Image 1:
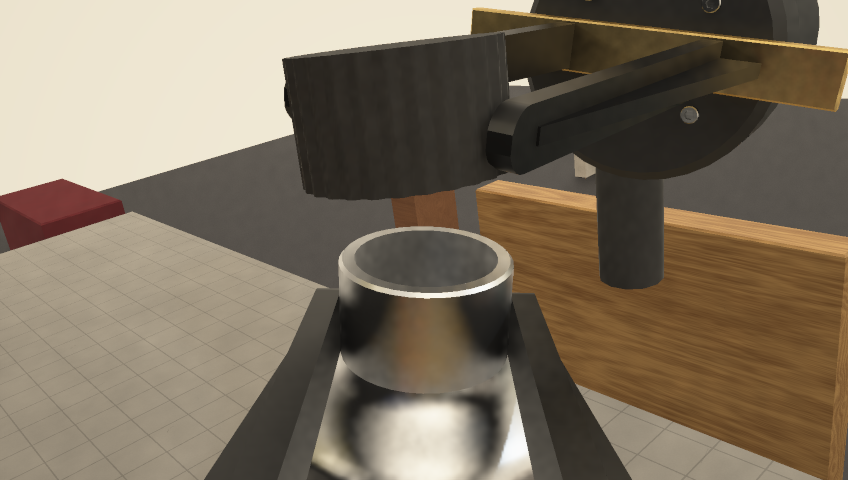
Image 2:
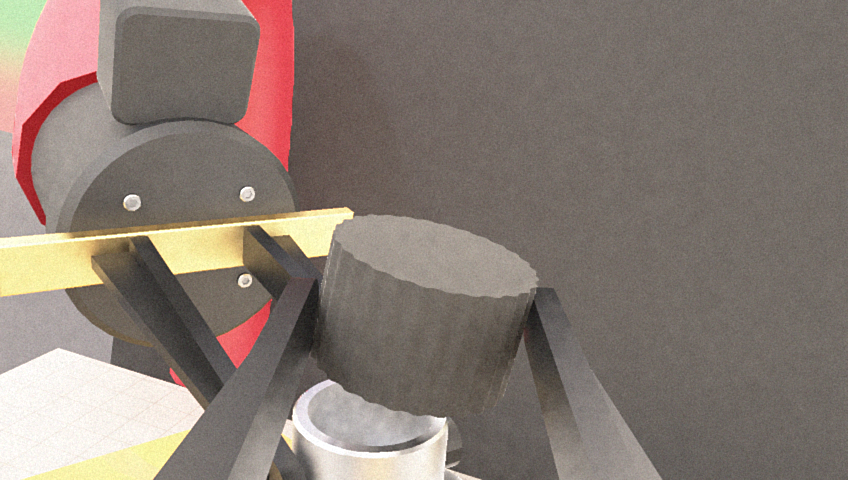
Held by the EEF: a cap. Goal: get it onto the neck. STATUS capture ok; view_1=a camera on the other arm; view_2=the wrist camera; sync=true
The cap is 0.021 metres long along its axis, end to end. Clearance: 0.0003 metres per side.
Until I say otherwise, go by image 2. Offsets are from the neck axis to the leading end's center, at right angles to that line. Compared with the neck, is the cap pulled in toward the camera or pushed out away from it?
Pulled in
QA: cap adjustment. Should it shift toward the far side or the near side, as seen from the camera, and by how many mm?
Far side, 3.5 mm
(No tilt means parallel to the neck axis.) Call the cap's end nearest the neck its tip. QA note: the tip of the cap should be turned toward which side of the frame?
Right
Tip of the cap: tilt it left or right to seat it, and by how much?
Right by 9.4°
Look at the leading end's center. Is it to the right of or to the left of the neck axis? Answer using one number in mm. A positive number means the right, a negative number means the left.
5.9
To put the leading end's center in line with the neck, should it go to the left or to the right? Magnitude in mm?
5.9 mm left
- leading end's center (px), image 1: (409, 173)
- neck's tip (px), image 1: (426, 256)
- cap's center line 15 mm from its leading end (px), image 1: (397, 80)
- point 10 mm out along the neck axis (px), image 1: (427, 197)
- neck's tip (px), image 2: (371, 409)
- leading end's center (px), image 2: (408, 360)
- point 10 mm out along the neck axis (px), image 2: (374, 360)
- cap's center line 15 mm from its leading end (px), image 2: (428, 282)
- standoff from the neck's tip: 12.1 mm
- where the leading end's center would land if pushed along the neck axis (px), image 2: (403, 421)
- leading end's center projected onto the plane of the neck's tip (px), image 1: (408, 241)
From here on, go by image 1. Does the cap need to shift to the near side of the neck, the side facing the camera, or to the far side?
near
